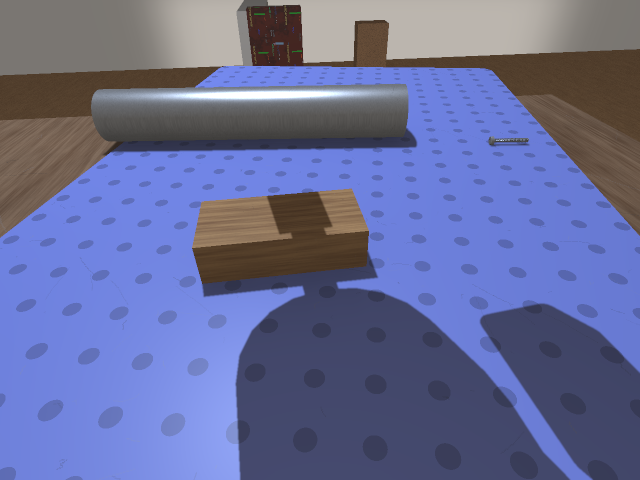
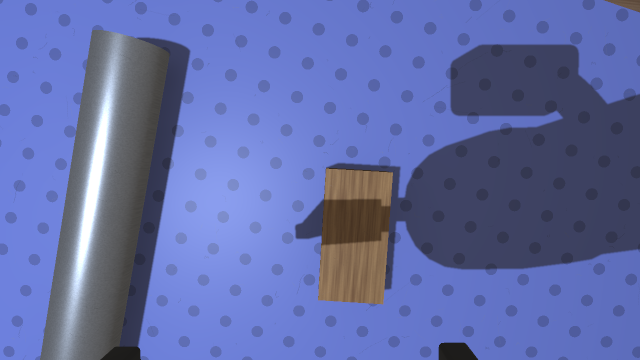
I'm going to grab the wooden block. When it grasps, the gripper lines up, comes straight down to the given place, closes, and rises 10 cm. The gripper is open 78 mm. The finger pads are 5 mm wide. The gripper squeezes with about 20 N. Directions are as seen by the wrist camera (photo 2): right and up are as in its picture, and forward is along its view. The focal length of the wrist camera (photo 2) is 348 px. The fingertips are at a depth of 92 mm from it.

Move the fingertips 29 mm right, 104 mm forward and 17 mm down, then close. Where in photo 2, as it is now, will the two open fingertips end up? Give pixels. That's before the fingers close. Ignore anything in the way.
(288, 294) and (427, 293)

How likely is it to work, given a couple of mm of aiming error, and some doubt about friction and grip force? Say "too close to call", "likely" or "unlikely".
too close to call
